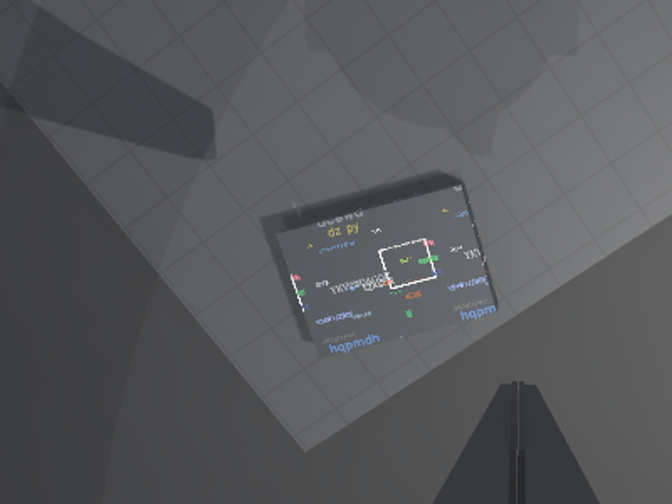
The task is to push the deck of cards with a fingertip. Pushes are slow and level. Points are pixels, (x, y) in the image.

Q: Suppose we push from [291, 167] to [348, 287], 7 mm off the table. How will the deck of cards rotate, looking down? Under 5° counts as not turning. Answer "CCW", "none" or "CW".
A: CCW
